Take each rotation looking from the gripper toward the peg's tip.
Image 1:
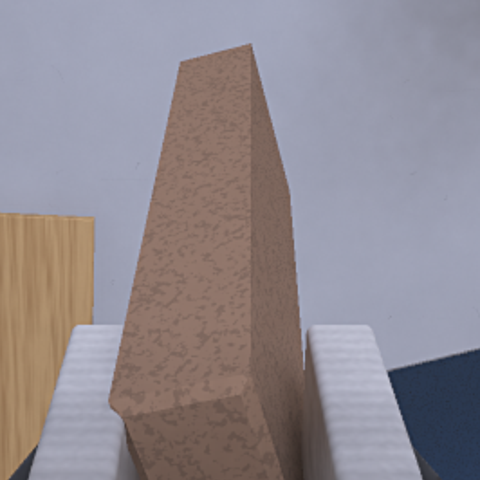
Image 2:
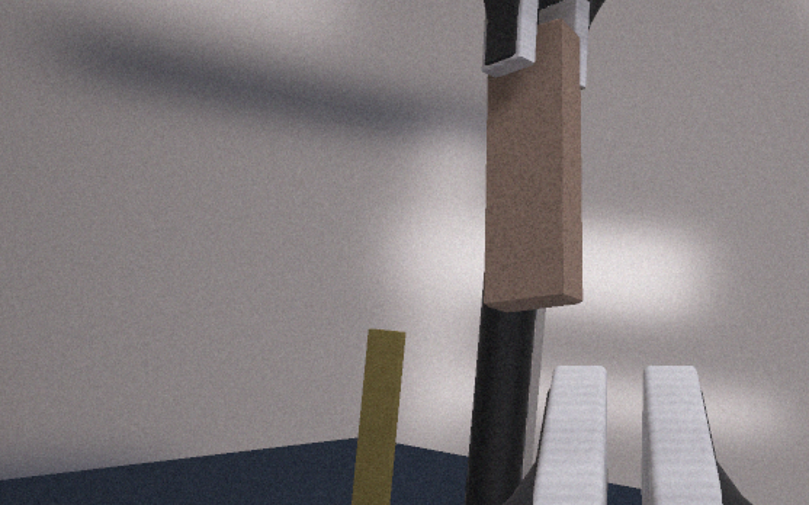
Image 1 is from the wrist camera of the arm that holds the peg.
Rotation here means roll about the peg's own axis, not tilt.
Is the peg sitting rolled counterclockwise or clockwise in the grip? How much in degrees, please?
counterclockwise, 15°
